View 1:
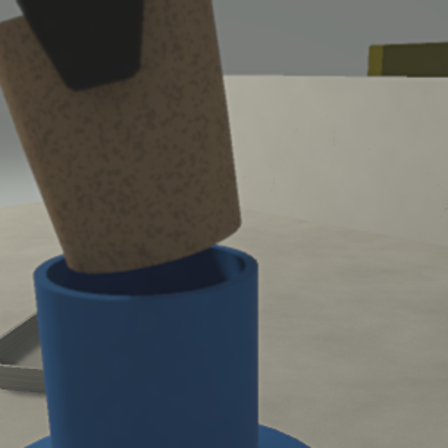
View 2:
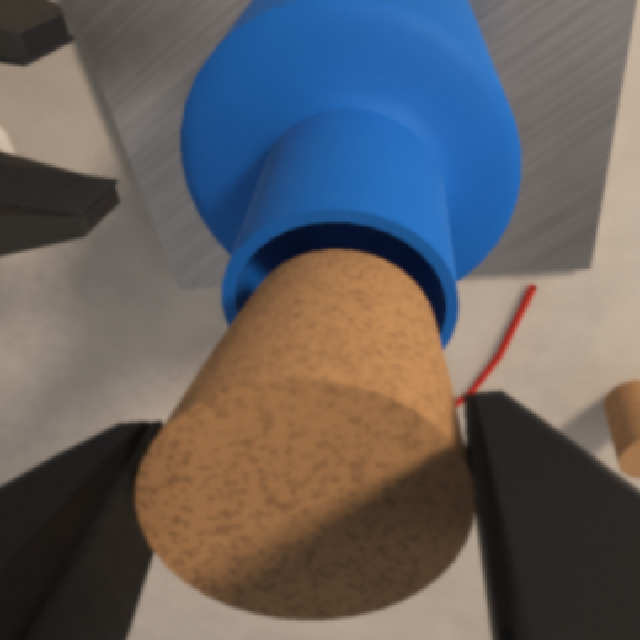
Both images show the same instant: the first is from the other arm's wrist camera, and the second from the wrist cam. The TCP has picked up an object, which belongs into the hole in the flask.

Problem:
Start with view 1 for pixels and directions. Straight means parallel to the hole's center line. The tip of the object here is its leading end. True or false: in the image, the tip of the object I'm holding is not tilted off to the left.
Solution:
True
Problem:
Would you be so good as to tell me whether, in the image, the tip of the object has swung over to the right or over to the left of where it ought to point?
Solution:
It has swung 11° over to the right.
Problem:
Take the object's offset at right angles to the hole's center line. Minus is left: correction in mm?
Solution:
-2 mm
